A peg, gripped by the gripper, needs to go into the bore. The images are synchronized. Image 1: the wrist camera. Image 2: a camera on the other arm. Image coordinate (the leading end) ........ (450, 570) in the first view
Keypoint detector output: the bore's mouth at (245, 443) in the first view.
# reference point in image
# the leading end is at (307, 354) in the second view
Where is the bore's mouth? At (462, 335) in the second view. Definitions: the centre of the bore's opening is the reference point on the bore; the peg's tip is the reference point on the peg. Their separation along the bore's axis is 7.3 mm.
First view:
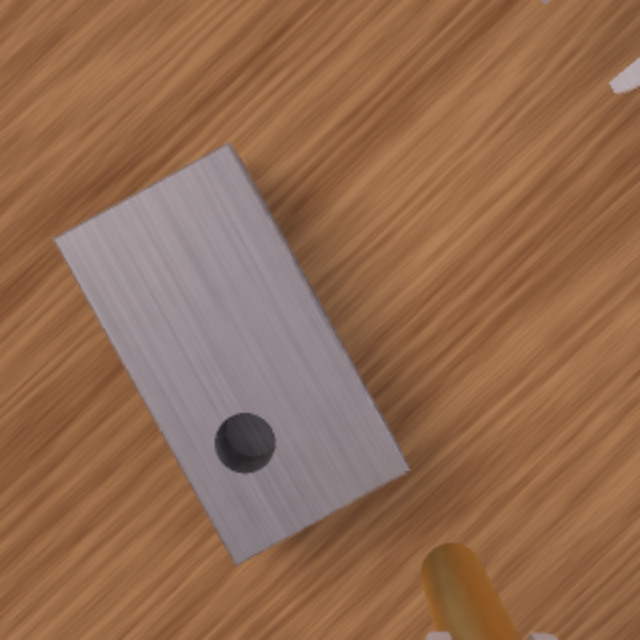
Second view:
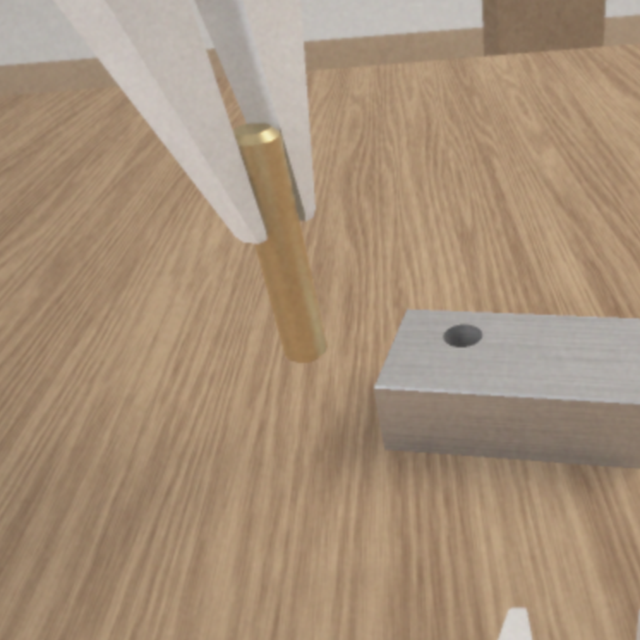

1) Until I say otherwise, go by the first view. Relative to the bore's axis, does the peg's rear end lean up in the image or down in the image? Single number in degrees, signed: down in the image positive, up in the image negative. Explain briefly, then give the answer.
Leading end at (450, 570)
20 mm back along its center line: (470, 618)
If it were straight, that would be at (470, 618)
The difference has a component of 0.0 px down in the image
At about 6.99 px/mm, that's 0.0 / 6.99 = 0.0 mm
Its rear end leans asin(0.0 / 20) = 0° that way
So: 0
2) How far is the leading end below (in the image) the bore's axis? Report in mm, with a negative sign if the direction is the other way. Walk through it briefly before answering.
Leading end at (450, 570), bore at (245, 443)
Gap along the axis ≈ 7.3 mm
Pushed straight in, it lands at (444, 556)
Its miss has a component of 114.4 px down in the image
Scale that way ≈ 5.72 px/mm
Offset = 114.4 / 5.72 = 20.0 mm
So: 20.0
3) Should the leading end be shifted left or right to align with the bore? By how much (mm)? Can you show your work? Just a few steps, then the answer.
Leading end at (450, 570), bore at (245, 443)
Gap along the axis ≈ 7.3 mm
Pushed straight in, it lands at (444, 556)
Its miss has a component of 199.5 px right
Scale that way ≈ 5.76 px/mm
Offset = 199.5 / 5.76 = 34.6 mm
So: Left, 34.6 mm
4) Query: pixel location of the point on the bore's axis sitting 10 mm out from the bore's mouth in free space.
(238, 454)
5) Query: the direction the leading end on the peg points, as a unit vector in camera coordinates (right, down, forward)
[-0.02, -0.02, 1.00]
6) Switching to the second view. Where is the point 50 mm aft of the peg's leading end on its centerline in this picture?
(256, 150)
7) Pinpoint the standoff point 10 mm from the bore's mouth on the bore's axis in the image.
(460, 303)
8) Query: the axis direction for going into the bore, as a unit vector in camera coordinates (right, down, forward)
[0.05, 0.80, 0.59]
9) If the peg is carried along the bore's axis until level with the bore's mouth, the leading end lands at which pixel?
(313, 377)
